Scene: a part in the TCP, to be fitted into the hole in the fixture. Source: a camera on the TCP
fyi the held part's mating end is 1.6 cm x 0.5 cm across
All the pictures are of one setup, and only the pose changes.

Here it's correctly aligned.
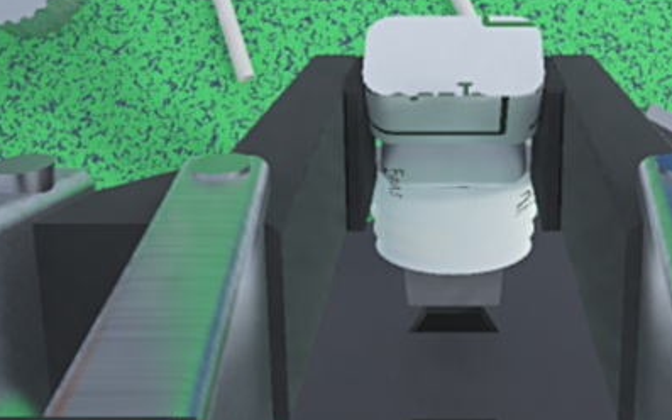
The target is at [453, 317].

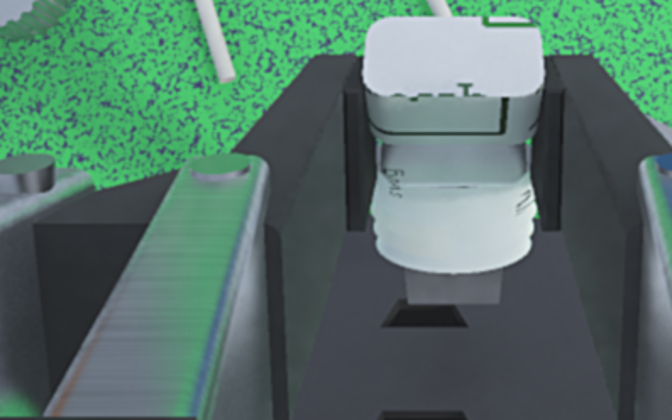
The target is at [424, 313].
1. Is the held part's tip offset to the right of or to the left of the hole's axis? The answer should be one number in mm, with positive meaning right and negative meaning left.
5.6

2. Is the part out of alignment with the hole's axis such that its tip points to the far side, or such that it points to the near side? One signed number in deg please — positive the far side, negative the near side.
0

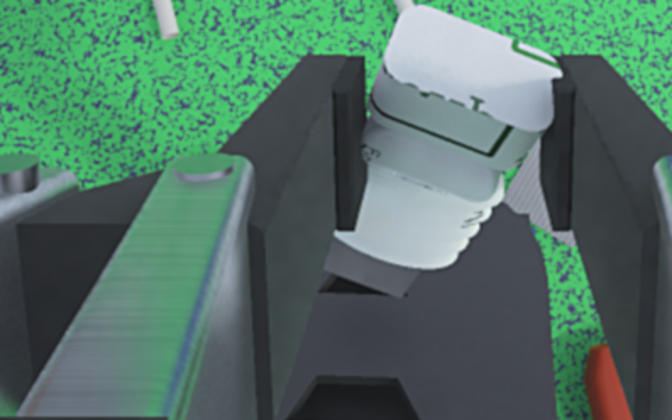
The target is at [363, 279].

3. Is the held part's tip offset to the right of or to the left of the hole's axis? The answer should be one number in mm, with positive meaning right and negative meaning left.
-0.3

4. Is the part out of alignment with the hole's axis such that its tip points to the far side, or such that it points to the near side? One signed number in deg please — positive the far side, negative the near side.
3

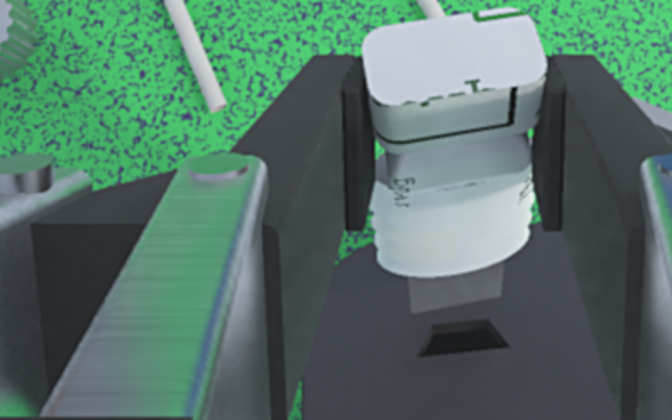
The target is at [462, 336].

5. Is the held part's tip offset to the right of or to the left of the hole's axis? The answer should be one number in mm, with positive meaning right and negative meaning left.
-1.6

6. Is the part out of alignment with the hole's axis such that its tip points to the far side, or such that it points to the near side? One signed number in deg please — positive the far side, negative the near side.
0

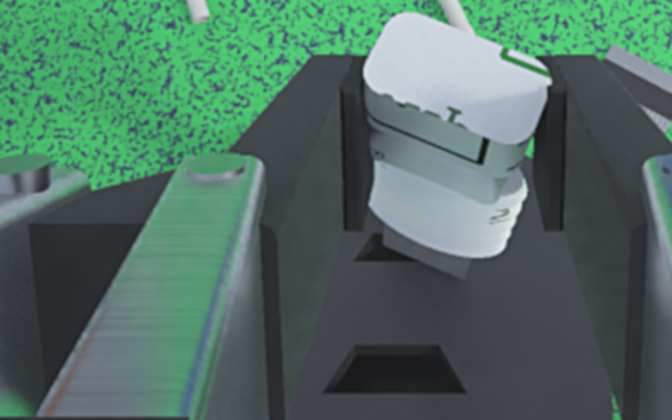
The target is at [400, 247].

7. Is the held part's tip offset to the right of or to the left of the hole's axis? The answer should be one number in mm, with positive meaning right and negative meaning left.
5.2

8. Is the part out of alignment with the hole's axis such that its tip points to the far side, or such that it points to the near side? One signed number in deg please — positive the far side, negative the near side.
9

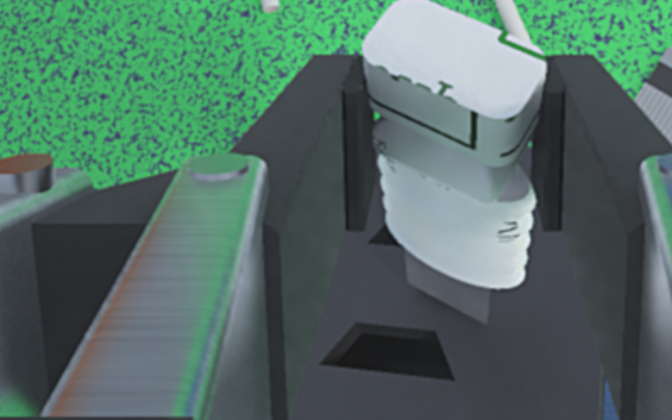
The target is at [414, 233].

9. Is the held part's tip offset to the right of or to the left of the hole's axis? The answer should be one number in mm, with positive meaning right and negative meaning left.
3.4

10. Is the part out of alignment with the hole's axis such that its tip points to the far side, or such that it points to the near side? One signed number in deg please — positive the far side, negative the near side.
4
